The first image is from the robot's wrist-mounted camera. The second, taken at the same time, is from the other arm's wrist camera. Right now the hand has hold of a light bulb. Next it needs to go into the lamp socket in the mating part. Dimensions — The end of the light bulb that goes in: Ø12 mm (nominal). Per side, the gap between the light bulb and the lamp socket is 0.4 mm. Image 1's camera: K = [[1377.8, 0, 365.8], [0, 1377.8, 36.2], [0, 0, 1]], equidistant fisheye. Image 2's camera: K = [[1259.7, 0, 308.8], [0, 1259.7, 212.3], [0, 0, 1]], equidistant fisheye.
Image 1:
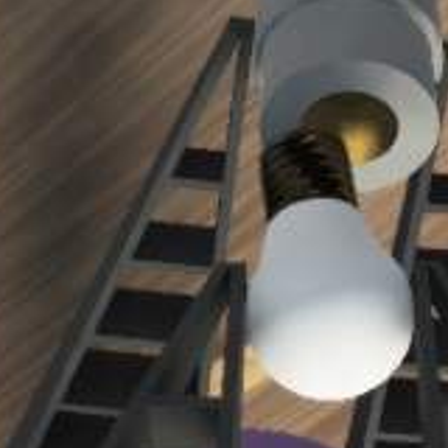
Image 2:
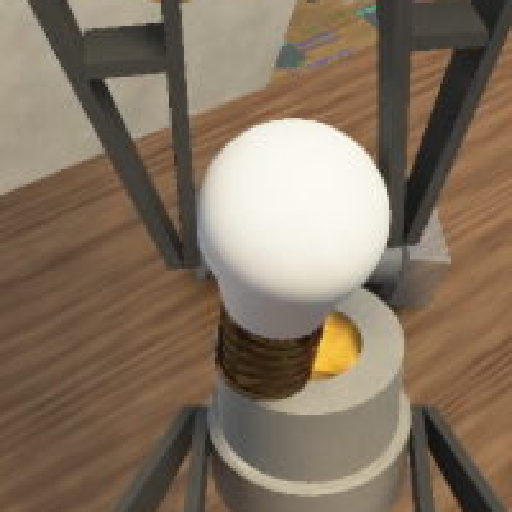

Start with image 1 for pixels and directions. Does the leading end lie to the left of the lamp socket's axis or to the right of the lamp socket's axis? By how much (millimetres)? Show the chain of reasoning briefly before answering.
Leading end at (303, 156), lamp socket at (349, 129)
Gap along the axis ≈ 1.1 mm
Pushed straight in, it lands at (303, 150)
Its miss has a component of 46.1 px to the left
Scale that way ≈ 7.74 px/mm
Offset = 46.1 / 7.74 = 6.0 mm
So: 6.0 mm left
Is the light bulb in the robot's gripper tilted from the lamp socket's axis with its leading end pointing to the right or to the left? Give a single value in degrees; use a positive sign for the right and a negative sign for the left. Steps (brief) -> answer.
Leading end at (303, 156)
30 mm back along its center line: (335, 350)
If it were straight, that would be at (301, 336)
The difference has a component of 34.2 px to the right
At about 8.7 px/mm, that's 34.2 / 8.7 = 3.9 mm
Its tail end leans asin(3.9 / 30) = 7° that way, so its leading end points to the left
So: -7
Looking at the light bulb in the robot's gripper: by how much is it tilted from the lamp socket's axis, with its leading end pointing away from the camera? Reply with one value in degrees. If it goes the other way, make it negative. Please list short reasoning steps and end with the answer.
If it were straight, the light bulb would be seen about 44° from end-on
It's seen about 50° from end-on
Its tail end leans 50 - 44 = 6° further from the camera, so its leading end points nearer to the camera
So: -6
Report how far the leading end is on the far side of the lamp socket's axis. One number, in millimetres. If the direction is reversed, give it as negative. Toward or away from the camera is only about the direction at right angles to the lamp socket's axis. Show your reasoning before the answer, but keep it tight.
Image 1: leading end at (303, 156), lamp socket at (349, 129)
Image 2: leading end at (263, 363), lamp socket at (309, 341)
Let g be the gap along the axis, d the offset away from image 1's camera, and s the offset to the right in image 1
s ≈ -6.0 mm
In image 1 it looks 3.4 mm out along the axis: 0.68 g + 0.74 d + 0.02 s = 3.4
In image 2 it looks -2.5 mm out along the axis: 0.69 g - 0.72 d + 0.11 s = -2.5
Solving: g = 1.2 mm, d = 3.7 mm
So: 3.7
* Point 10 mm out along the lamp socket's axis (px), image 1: (350, 183)
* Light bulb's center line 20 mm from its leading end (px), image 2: (286, 248)
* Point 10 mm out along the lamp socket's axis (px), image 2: (309, 282)
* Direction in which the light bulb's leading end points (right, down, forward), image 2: [-0.14, 0.69, 0.70]
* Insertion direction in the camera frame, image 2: [0.00, 0.76, 0.65]
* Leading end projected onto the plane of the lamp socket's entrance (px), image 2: (264, 369)
